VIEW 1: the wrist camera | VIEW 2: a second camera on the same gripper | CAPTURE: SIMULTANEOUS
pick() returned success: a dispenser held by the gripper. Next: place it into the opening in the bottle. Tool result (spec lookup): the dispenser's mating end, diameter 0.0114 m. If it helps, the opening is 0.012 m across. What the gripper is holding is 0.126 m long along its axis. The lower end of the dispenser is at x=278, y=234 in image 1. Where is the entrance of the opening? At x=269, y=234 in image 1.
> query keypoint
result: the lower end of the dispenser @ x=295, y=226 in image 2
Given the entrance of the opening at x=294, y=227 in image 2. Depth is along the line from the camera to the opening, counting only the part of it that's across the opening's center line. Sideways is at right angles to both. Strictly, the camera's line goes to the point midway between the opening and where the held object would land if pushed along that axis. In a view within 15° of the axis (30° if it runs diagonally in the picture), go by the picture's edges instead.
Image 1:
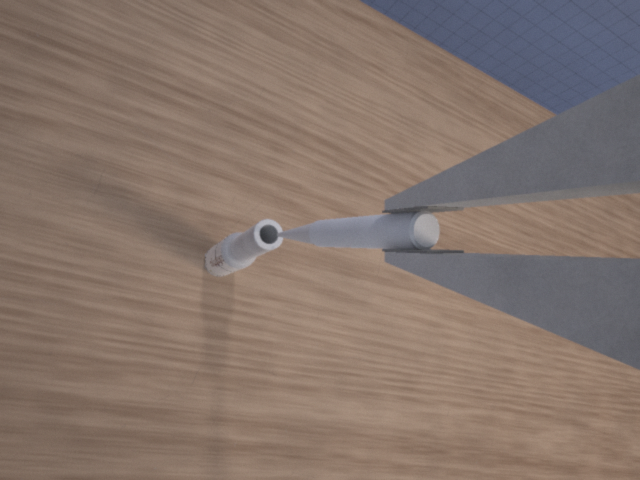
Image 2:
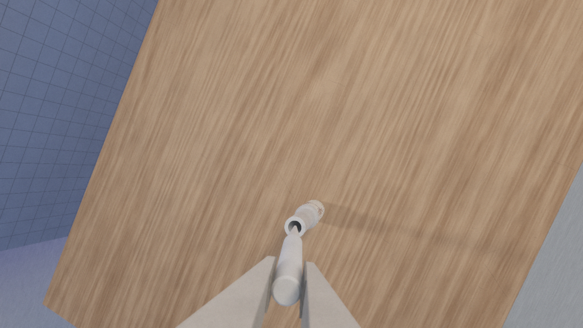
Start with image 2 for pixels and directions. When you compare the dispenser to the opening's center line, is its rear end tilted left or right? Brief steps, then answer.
Tip at x=295, y=226
50 mm back along its center line: x=293, y=242
If it were straight, that would be at x=280, y=240
The difference has a component of 12.7 px right
At about 1.47 px/mm, that's 12.7 / 1.47 = 8.6 mm
Its rear end leans asin(8.6 / 50) = 10° that way, so its tip points left
Answer: Right
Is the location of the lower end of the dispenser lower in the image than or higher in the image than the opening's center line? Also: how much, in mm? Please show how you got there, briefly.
Tip at x=295, y=226, opening at x=294, y=227
Gap along the axis ≈ 8.9 mm
Pushed straight in, it lands at x=297, y=224
Its miss has a component of 2.7 px up in the image
Scale that way ≈ 1.16 px/mm
Offset = 2.7 / 1.16 = 2.3 mm
Answer: Higher, 2.3 mm
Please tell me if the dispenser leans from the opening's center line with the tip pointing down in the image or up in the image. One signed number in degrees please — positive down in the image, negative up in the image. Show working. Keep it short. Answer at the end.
Tip at x=295, y=226
50 mm back along its center line: x=293, y=242
If it were straight, that would be at x=280, y=240
The difference has a component of 1.8 px down in the image
At about 1.52 px/mm, that's 1.8 / 1.52 = 1.2 mm
Its rear end leans asin(1.2 / 50) = 1° that way, so its tip points up in the image
Answer: -1
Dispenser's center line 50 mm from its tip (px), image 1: x=317, y=233
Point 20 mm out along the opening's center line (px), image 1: x=281, y=227
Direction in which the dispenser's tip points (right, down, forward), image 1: [-0.46, 0.00, 0.89]
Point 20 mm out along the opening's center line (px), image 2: x=289, y=232
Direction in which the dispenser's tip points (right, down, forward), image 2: [0.04, 0.01, 1.00]
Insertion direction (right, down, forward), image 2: [0.21, 0.03, 0.98]
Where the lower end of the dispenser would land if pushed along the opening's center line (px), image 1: x=273, y=237
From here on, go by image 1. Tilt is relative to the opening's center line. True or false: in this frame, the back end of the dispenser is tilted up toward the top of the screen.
False
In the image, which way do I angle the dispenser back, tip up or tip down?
Tip down
